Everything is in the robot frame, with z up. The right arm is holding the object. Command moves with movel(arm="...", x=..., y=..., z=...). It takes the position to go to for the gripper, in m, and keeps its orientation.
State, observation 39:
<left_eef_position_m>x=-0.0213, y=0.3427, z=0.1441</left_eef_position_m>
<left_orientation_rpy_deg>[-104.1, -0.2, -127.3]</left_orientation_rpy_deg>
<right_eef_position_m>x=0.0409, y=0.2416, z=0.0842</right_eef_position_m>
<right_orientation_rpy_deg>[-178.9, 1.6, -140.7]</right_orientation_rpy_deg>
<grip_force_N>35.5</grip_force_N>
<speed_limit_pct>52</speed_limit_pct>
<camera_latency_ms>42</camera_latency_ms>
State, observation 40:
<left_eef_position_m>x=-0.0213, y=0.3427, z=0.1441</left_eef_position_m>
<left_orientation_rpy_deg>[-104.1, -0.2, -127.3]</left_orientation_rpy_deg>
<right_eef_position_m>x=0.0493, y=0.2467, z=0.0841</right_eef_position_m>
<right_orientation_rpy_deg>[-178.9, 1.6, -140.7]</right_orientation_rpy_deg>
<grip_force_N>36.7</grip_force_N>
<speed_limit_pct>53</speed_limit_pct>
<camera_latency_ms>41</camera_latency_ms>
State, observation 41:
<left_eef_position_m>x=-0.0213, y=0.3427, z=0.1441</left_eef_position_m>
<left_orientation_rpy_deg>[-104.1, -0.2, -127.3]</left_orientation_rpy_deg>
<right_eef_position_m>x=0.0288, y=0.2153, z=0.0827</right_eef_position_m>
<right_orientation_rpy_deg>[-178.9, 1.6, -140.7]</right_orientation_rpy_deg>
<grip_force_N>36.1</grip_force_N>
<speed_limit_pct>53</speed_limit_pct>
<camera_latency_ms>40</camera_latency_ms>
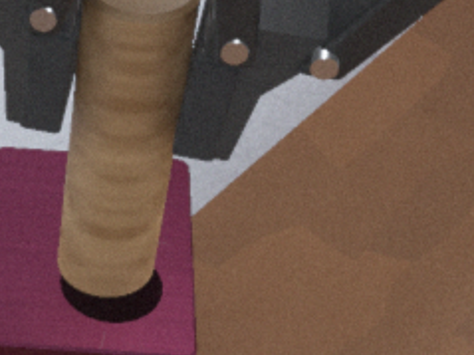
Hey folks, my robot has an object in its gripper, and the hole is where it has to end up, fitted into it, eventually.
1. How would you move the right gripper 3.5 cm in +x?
movel(arm="right", x=0.0638, y=0.2153, z=0.0827)

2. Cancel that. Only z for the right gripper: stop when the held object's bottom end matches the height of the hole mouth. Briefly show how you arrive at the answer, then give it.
Now at x=0.0288, y=0.2153, z=0.0827
Move by x=0.0000, y=0.0000, z=-0.0022
x: 0.0288 + 0.0000 = 0.0288
y: 0.2153 + 0.0000 = 0.2153
z: 0.0827 - 0.0022 = 0.0805
So: movel(arm="right", x=0.0288, y=0.2153, z=0.0805)
